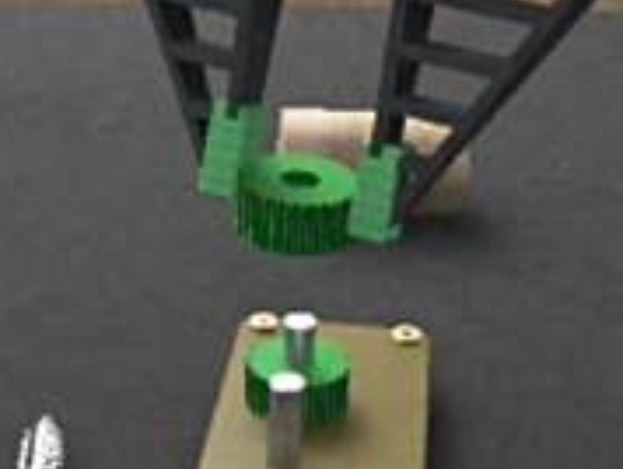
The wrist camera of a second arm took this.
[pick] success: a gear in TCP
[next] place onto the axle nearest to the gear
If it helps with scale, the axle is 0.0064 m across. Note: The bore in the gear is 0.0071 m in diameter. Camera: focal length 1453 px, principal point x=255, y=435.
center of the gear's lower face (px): x=295, y=229

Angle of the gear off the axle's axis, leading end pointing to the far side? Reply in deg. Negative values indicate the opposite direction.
+2.2
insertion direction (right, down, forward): [-0.03, 0.85, 0.53]
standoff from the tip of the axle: 30.6 mm
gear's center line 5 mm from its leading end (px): x=298, y=203
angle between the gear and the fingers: 12.5 deg
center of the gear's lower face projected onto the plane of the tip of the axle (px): x=288, y=383
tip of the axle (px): x=287, y=381
